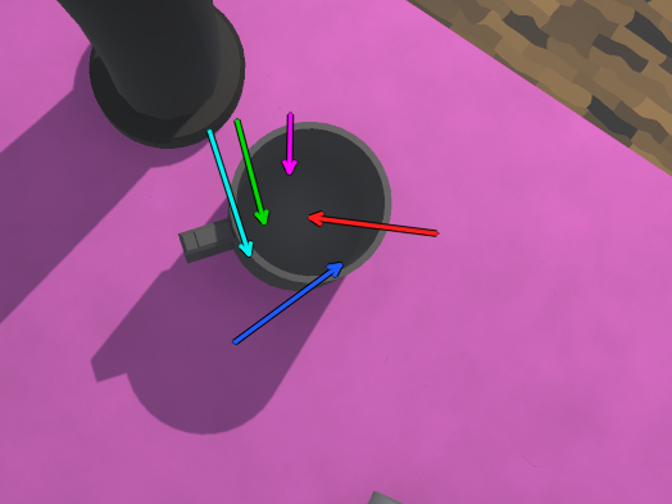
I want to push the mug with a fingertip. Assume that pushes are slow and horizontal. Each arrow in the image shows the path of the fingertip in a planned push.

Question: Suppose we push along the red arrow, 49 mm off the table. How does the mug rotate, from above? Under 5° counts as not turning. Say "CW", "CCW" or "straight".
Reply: straight
